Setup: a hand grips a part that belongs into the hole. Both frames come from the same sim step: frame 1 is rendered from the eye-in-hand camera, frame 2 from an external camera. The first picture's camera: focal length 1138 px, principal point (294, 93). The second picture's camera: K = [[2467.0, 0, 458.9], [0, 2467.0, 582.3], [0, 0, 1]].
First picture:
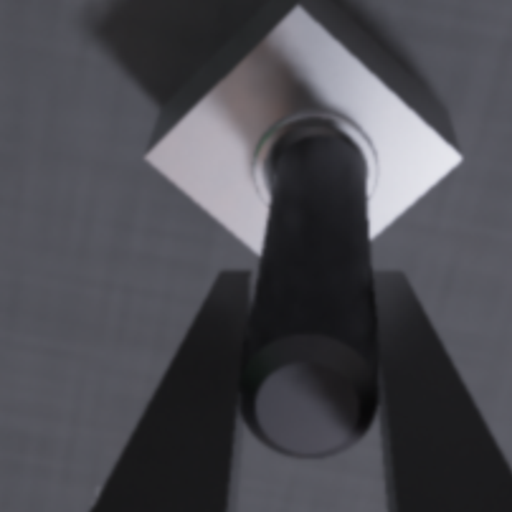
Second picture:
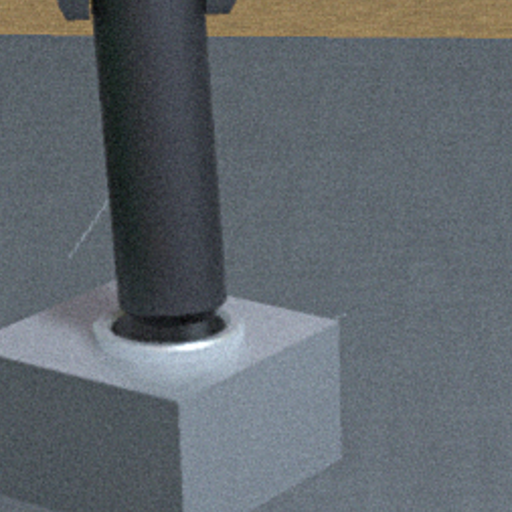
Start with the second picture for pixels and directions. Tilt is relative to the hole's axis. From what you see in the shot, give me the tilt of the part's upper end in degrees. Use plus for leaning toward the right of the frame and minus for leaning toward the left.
-2°
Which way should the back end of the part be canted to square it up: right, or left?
It should be canted right.
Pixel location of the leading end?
(174, 316)
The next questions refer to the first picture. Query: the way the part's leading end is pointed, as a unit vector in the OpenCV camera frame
[0.04, -0.28, 0.96]
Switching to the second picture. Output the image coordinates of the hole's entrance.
(168, 321)
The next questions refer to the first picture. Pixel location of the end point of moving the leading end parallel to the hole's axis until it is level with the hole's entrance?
(320, 172)
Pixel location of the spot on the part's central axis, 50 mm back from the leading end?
(311, 329)
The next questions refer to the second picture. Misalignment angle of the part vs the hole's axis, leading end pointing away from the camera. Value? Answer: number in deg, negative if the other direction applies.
-5
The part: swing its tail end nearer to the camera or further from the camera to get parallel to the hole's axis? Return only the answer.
nearer
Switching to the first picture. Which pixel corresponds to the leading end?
(320, 174)
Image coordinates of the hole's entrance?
(315, 172)
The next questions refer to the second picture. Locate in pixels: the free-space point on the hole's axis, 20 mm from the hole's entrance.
(161, 172)
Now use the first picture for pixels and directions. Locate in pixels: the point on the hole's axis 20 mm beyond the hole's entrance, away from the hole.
(316, 235)
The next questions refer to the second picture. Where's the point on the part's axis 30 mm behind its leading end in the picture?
(154, 85)
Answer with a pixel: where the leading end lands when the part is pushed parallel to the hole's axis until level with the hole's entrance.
(174, 320)
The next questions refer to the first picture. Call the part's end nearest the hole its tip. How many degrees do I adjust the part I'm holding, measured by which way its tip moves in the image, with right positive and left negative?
-2°
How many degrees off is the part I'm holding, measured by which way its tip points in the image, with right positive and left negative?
2°
